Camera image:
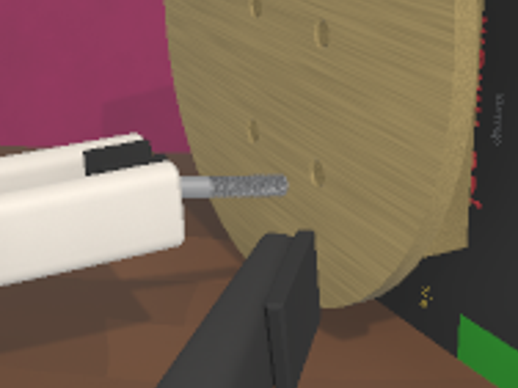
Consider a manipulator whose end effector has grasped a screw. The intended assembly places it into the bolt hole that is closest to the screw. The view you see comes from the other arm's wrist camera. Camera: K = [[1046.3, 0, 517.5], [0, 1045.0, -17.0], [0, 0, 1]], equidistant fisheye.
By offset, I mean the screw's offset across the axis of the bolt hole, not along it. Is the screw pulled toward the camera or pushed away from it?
pushed

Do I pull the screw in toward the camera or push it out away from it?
Pull it in toward the camera, 4.5 mm.

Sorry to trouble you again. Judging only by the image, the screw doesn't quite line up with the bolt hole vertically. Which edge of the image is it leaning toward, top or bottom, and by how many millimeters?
Bottom, 1.7 mm

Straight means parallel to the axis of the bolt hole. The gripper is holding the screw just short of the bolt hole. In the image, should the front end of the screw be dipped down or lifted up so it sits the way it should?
up

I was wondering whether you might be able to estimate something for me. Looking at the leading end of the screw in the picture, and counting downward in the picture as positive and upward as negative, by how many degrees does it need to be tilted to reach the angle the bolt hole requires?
-7°

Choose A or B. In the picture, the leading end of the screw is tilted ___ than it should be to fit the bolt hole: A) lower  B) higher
A
